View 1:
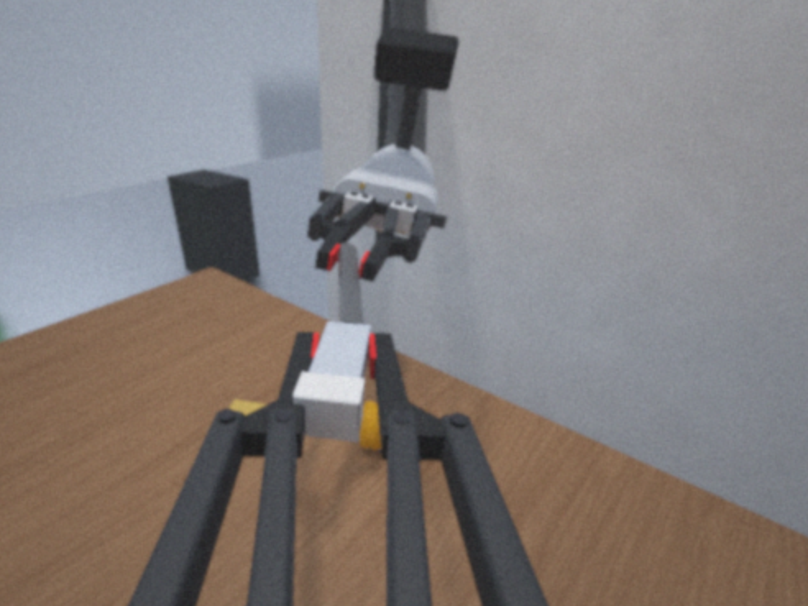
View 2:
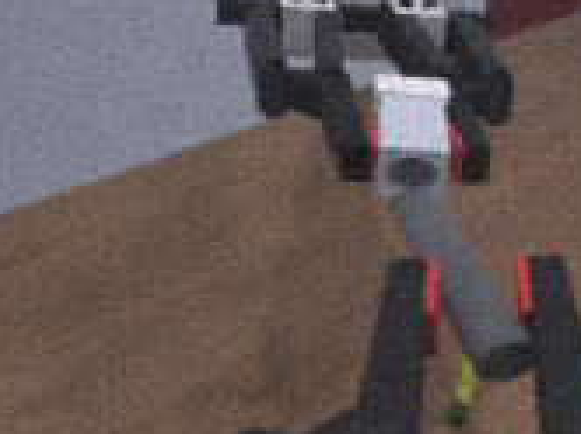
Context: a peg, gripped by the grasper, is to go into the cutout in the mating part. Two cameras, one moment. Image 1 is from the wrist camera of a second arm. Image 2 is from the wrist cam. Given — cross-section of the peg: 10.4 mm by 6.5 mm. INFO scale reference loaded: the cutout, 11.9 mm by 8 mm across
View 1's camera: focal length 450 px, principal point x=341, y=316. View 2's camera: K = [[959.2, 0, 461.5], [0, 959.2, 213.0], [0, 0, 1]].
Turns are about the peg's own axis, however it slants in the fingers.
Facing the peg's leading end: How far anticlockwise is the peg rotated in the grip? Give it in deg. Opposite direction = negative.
-11
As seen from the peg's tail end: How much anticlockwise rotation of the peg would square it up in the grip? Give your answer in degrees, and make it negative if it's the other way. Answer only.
-11
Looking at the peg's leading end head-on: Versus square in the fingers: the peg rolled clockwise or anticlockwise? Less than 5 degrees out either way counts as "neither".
clockwise
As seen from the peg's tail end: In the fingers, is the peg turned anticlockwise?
yes
